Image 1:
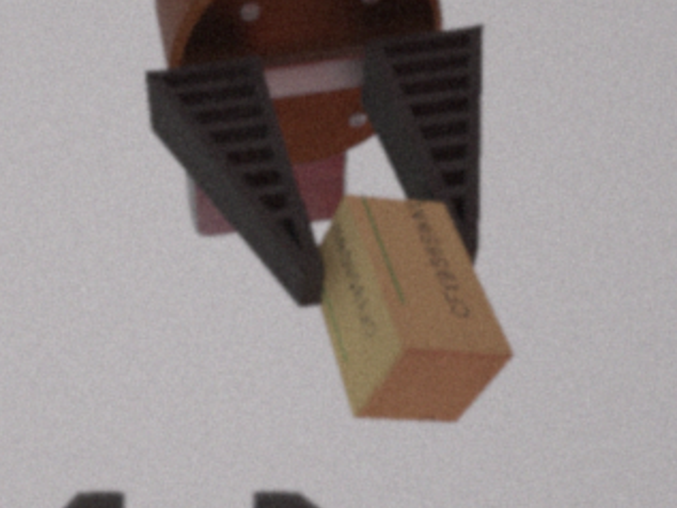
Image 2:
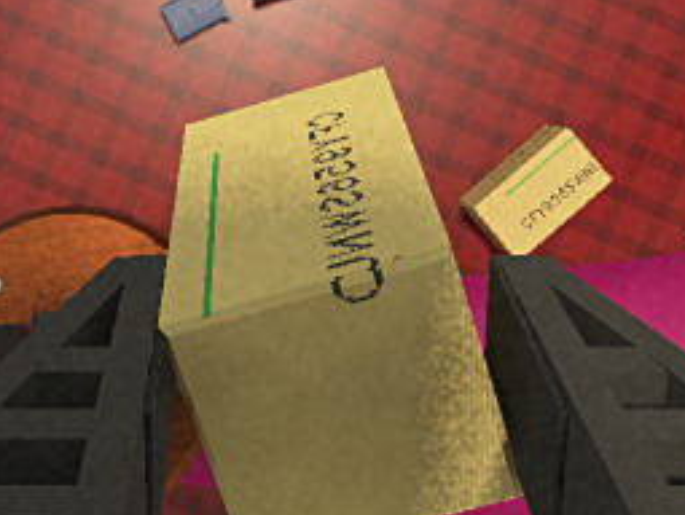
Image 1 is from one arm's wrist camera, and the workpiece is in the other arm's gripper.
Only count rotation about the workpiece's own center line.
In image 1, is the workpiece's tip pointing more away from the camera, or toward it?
toward
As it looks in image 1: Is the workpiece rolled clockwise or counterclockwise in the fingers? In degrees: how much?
clockwise, 18°
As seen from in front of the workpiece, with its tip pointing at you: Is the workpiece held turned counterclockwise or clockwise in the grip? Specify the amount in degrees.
clockwise, 18°
